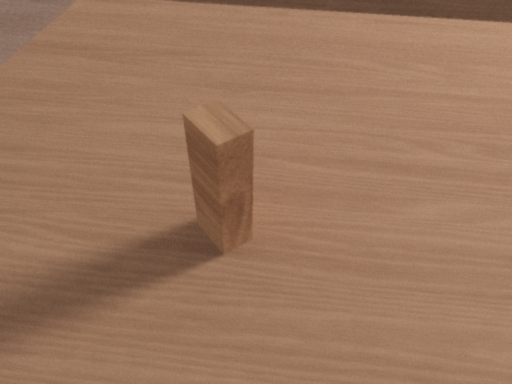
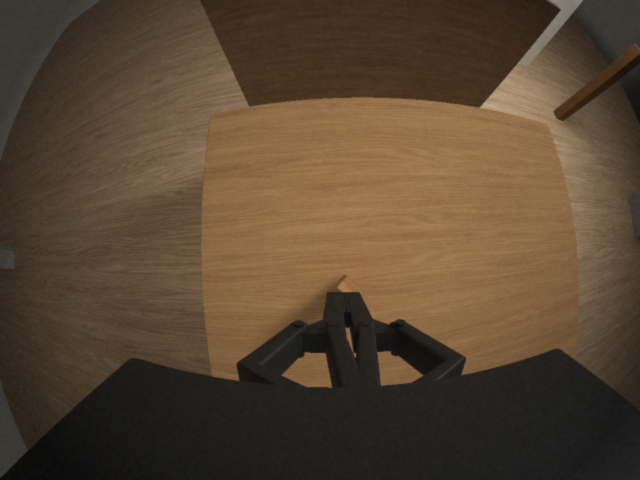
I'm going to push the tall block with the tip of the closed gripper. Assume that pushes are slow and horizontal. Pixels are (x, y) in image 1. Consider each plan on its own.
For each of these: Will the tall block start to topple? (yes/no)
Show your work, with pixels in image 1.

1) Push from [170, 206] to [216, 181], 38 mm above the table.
Center of mass: [221, 183]
The push is 38 mm up, and the edge of the base is 9 mm past the center of mass.
Tipping takes table friction over about 0.2, and most tables have more.
Answer: yes

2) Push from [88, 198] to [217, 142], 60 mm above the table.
Center of mass: [221, 183]
The push is 60 mm up, and the edge of the base is 9 mm past the center of mass.
Tipping takes table friction over about 0.1, and most tables have more.
Answer: yes
